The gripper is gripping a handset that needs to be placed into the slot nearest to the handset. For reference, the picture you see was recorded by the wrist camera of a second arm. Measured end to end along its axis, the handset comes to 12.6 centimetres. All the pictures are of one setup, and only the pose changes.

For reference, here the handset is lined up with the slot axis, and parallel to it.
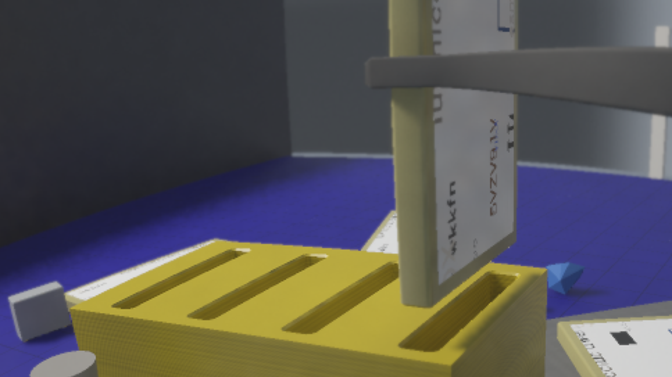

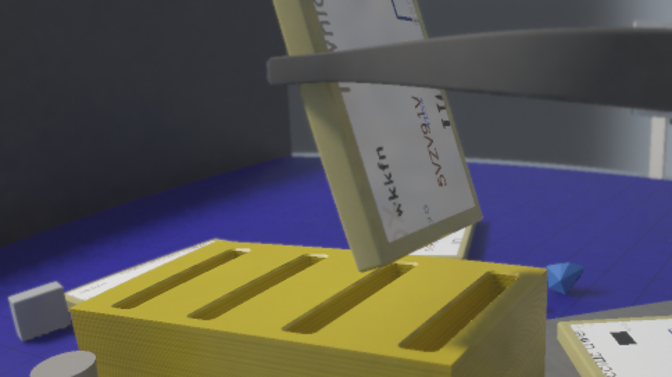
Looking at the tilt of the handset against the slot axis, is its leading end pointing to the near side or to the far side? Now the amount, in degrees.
near side, 10°
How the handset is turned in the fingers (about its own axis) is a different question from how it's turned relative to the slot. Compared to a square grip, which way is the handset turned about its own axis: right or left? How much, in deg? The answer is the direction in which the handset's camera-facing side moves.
0°
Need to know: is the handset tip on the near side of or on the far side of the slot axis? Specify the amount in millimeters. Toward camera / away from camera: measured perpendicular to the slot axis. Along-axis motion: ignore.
far side, 3.3 mm
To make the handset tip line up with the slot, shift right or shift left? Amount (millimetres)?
right, 10.2 mm
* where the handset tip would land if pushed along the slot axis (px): [431, 302]

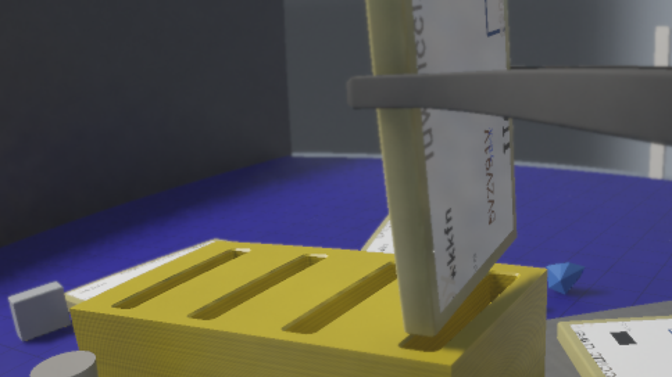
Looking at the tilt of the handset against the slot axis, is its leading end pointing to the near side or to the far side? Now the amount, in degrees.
far side, 8°
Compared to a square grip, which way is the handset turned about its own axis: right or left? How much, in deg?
0°
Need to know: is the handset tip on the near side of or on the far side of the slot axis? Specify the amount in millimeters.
far side, 0.5 mm
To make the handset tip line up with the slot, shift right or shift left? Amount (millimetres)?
left, 0.3 mm
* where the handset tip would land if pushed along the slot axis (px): [467, 304]

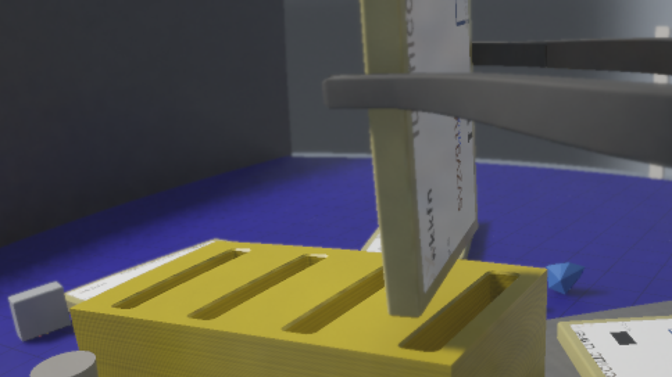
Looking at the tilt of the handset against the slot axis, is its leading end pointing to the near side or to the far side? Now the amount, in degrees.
far side, 6°
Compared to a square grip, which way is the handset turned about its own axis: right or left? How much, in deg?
right, 9°
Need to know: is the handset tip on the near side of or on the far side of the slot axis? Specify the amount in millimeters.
far side, 2.9 mm
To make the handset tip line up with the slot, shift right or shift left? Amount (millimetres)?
right, 7.7 mm
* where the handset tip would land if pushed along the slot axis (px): [439, 302]

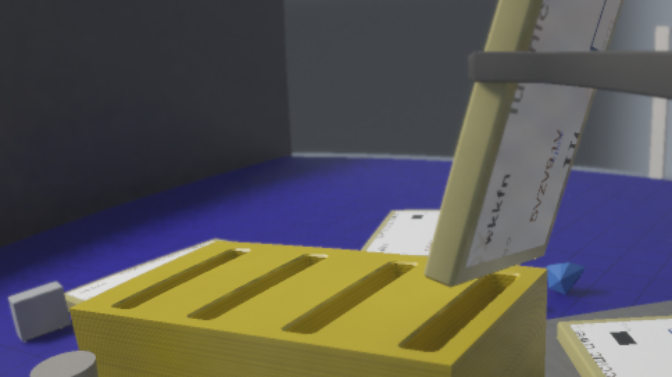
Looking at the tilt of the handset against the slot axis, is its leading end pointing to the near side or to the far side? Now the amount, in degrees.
near side, 1°
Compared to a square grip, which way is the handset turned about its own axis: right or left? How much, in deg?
left, 6°
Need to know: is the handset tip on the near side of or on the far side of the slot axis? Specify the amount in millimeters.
far side, 1.5 mm
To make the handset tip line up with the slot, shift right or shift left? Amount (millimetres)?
left, 7.1 mm
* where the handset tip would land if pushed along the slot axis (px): [491, 303]

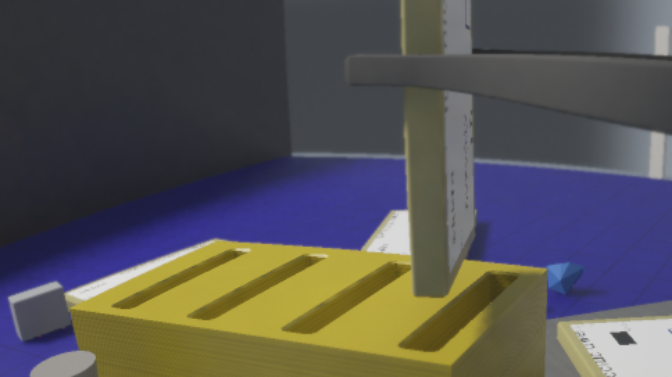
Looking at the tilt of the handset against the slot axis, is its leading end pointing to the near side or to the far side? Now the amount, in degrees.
near side, 2°
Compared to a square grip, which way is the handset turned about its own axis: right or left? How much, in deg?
right, 16°
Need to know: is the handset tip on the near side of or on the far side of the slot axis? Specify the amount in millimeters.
far side, 2.0 mm
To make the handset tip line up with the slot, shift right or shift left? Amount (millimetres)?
right, 5.0 mm
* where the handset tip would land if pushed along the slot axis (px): [449, 303]

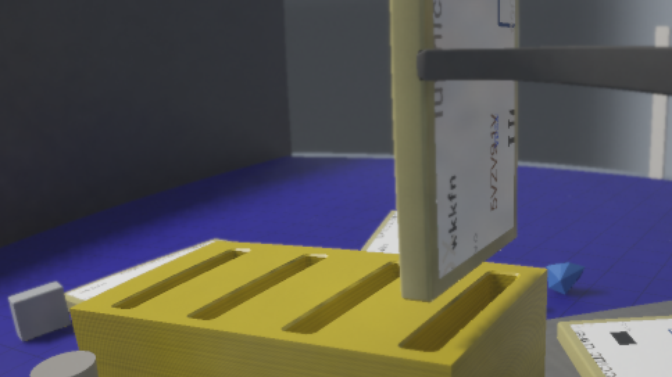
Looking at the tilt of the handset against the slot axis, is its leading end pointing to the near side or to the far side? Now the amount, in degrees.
0°
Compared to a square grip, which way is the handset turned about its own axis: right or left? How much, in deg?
left, 20°
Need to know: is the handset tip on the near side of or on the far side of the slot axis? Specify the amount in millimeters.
far side, 0.4 mm
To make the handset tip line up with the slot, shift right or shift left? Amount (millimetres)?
left, 0.2 mm
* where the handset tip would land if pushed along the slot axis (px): [467, 304]

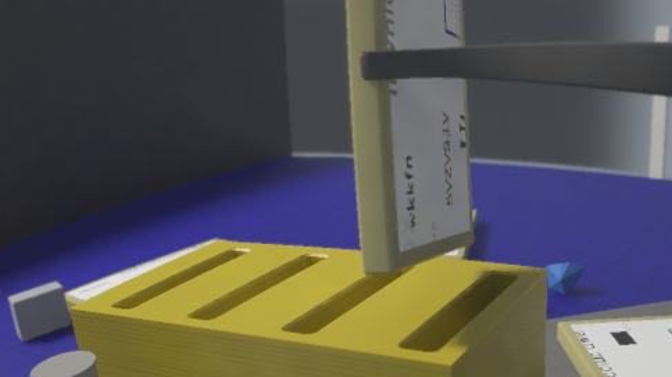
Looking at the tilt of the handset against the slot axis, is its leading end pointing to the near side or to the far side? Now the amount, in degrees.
near side, 10°
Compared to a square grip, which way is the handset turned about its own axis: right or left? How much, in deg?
left, 15°
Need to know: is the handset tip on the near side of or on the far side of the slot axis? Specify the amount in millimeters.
far side, 4.4 mm
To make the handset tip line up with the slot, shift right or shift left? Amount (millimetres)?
right, 11.2 mm
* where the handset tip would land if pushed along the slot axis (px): [427, 301]
